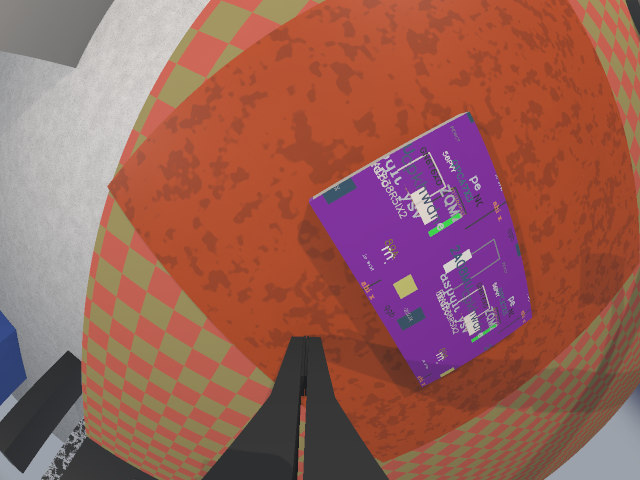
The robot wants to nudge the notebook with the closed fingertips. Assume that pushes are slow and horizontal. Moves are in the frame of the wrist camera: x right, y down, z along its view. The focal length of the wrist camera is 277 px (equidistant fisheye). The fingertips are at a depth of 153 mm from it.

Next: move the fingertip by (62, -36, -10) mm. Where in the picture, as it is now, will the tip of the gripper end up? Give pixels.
(418, 287)

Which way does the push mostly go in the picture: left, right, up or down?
right

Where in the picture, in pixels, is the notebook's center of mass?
(448, 270)

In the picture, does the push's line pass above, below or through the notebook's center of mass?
Through it

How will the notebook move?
It slides along with almost no turn.

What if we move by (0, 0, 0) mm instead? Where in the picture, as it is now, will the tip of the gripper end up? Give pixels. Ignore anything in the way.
(306, 346)

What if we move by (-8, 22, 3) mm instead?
(293, 375)

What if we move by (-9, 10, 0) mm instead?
(291, 360)

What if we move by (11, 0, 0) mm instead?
(324, 345)

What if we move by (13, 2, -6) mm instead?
(328, 352)
